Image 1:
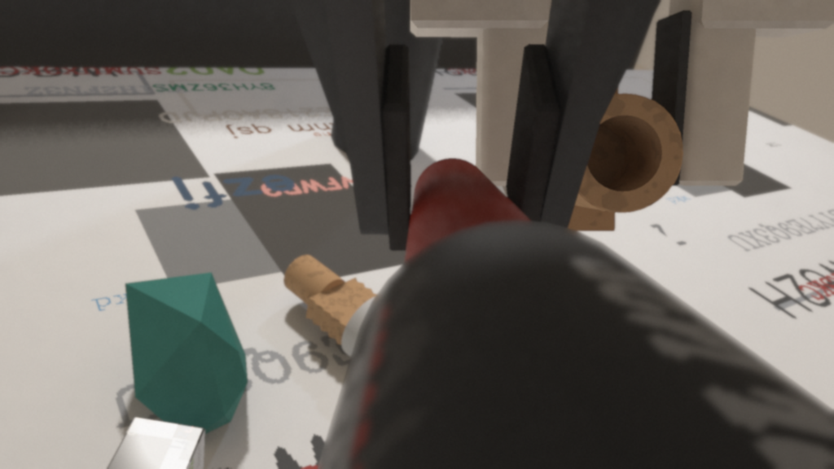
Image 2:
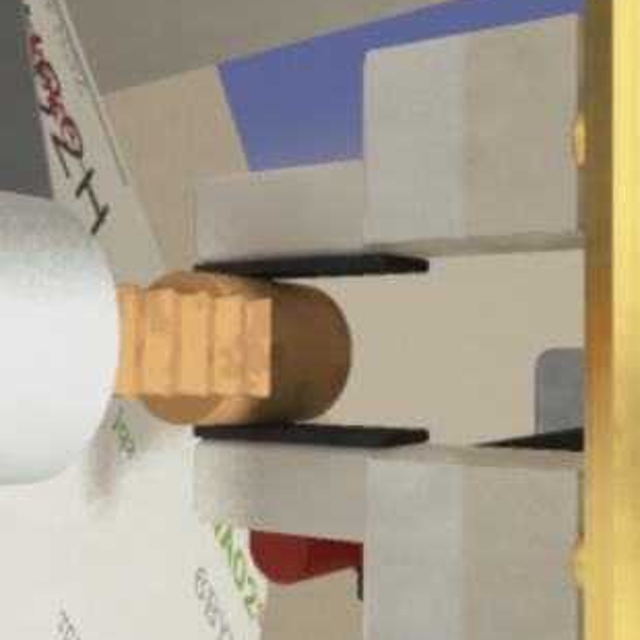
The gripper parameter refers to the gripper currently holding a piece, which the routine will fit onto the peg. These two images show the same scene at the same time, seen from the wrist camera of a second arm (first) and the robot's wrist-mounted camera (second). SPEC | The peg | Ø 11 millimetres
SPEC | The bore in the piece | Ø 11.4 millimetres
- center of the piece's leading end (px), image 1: [623, 153]
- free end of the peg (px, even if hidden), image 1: [451, 195]
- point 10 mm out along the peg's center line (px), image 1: [449, 187]
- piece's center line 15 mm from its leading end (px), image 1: [597, 156]
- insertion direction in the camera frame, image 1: [-0.01, 0.19, -0.98]
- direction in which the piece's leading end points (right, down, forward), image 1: [-0.02, 0.09, -1.00]
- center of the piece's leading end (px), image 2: [297, 353]
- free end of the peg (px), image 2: [278, 544]
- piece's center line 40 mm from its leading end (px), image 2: [52, 341]
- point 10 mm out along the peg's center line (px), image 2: [234, 554]
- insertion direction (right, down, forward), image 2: [0.58, 0.03, 0.81]
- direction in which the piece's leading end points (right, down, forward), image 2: [0.66, 0.03, 0.75]
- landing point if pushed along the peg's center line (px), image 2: [317, 354]
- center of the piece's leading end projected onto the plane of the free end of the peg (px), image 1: [634, 155]

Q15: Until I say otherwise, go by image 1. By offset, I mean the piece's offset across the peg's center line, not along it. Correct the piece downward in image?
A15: Yes

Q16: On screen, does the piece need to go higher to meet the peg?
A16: No

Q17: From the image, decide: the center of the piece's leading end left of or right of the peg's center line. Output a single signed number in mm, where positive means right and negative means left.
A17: 25.9

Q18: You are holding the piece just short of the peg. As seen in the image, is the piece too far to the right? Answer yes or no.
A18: Yes

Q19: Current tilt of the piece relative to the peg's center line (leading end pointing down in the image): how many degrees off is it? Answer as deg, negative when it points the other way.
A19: -5.6

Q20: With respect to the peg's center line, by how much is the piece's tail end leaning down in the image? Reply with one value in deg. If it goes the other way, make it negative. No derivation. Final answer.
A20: 5.6

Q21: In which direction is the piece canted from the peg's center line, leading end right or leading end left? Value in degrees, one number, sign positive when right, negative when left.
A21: -0.3

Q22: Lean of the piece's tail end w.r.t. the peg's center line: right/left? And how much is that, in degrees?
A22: right, 0.3°
